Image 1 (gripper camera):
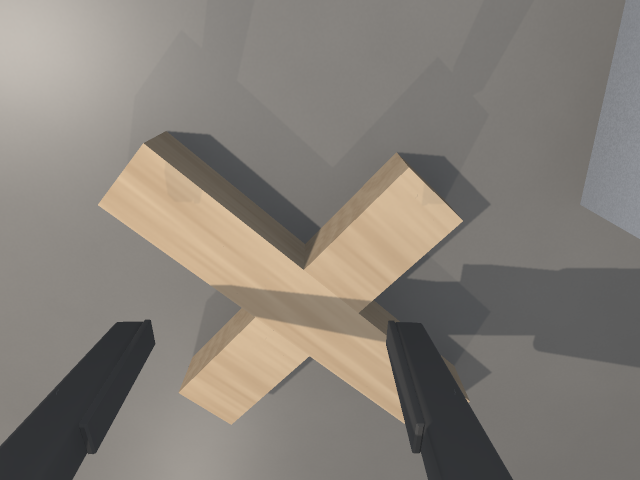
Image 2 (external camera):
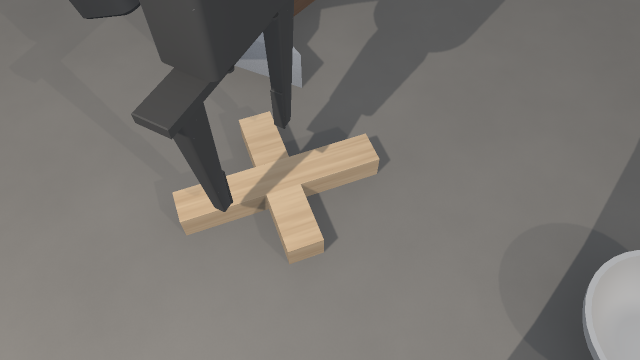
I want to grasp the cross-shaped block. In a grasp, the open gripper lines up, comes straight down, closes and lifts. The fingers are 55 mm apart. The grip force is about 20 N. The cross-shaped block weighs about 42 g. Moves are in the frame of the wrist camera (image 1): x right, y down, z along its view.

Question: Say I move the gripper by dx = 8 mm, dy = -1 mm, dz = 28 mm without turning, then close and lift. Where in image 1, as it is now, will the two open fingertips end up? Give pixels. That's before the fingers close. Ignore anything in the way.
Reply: (217, 305) and (397, 306)

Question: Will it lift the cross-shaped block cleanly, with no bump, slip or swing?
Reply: Yes

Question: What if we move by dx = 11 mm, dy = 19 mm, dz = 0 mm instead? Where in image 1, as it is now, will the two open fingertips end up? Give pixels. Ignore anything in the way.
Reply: (201, 410) and (433, 410)

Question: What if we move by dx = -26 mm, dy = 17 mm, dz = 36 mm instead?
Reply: (118, 358) and (289, 358)

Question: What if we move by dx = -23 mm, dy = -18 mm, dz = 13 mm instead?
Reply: (88, 253) and (294, 254)
